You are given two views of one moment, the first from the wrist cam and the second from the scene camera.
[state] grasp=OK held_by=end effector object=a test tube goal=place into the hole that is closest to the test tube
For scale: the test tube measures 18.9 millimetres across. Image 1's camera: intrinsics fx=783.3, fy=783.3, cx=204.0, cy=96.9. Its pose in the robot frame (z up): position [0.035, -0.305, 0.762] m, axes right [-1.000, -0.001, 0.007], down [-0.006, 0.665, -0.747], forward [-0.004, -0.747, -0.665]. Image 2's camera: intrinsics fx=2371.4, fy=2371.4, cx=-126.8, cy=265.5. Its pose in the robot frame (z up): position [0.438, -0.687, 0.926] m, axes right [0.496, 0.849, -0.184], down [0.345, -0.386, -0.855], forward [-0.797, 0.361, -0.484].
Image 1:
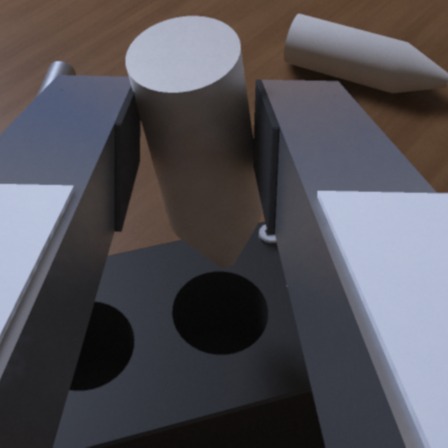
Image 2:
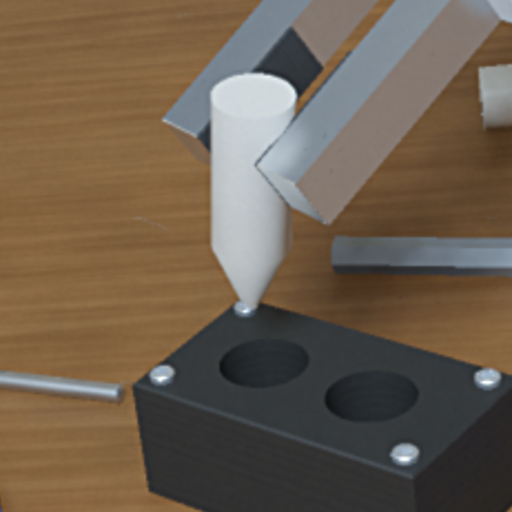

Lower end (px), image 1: x=225, y=258
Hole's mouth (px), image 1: x=220, y=311
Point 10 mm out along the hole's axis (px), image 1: x=221, y=285
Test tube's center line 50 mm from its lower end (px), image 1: x=189, y=87
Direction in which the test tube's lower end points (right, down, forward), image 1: [0.14, 0.72, 0.68]
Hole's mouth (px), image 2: x=263, y=362
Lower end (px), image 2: x=250, y=300
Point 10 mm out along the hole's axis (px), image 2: x=259, y=328
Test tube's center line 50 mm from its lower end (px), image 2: x=252, y=125
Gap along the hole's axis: 18 mm
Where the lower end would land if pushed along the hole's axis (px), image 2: x=258, y=363
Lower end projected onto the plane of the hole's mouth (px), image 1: x=223, y=307
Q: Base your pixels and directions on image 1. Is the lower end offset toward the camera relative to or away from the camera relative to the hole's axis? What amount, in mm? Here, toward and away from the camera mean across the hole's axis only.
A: Away, 1 mm
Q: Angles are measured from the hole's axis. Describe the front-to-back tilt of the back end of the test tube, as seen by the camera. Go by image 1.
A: Leaning toward the camera
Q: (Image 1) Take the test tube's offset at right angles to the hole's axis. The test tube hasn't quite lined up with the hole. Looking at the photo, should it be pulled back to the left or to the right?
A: It should be pulled back to the left.
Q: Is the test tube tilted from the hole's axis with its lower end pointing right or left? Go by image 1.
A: Right
